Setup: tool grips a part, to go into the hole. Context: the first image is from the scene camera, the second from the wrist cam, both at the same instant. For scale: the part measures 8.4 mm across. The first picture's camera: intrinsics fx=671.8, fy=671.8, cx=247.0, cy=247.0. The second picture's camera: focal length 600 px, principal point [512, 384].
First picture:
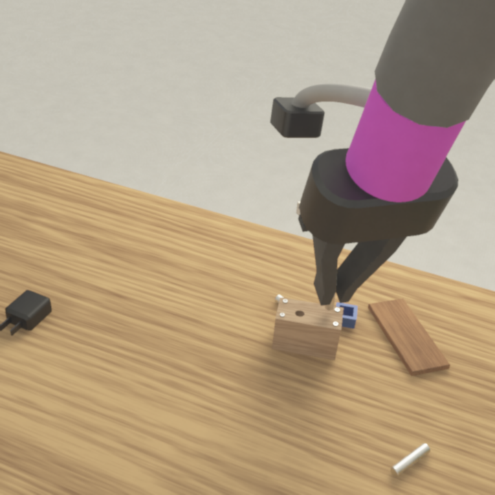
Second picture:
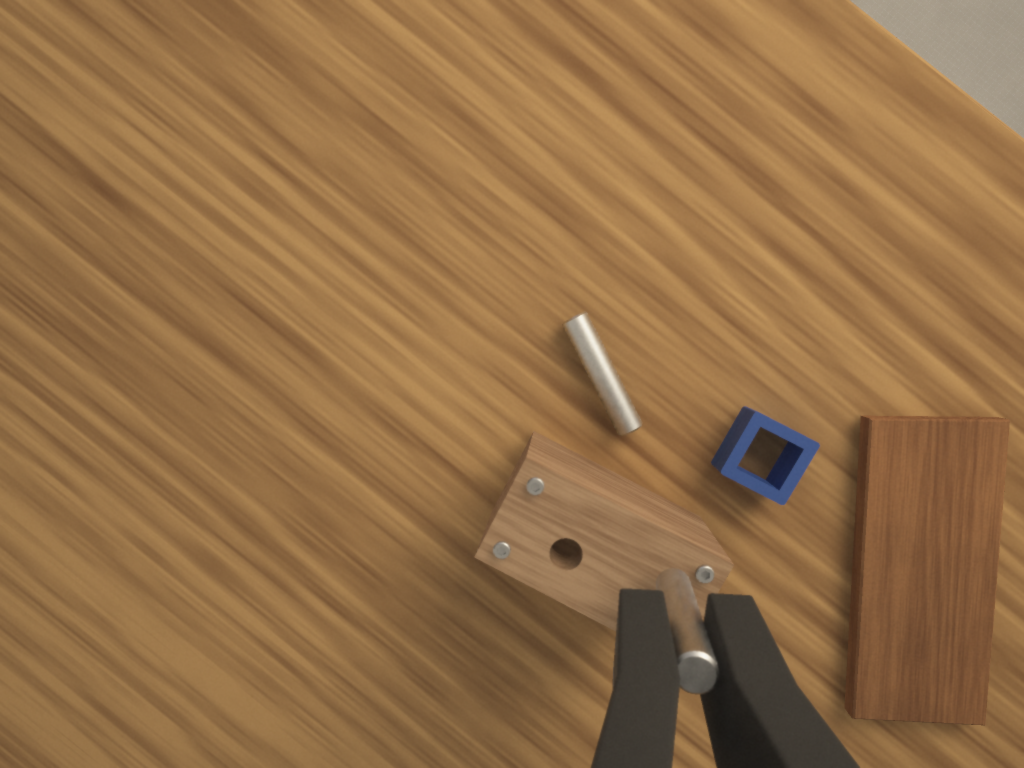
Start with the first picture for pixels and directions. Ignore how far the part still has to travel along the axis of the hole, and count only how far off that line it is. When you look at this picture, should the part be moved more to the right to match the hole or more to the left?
left
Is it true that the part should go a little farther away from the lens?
No
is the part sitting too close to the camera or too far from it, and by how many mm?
too far from the camera, 8.2 mm
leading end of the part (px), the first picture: [329, 307]
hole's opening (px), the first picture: [299, 313]
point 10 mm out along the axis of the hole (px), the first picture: [301, 305]
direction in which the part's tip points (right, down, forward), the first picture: [0.01, 0.79, 0.61]
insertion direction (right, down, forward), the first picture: [-0.06, 0.80, 0.60]
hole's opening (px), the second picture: [565, 554]
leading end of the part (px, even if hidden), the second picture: [672, 583]
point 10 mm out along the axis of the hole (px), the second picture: [566, 569]
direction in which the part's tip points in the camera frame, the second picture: [0.16, -0.10, 0.98]
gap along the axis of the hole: 5.8 mm
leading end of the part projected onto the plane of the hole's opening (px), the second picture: [668, 573]
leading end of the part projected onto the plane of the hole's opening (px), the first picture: [328, 312]
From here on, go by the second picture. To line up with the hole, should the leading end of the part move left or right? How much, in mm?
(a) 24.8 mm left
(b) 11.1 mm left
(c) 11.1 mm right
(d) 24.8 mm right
a
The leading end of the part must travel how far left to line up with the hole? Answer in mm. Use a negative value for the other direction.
+24.8
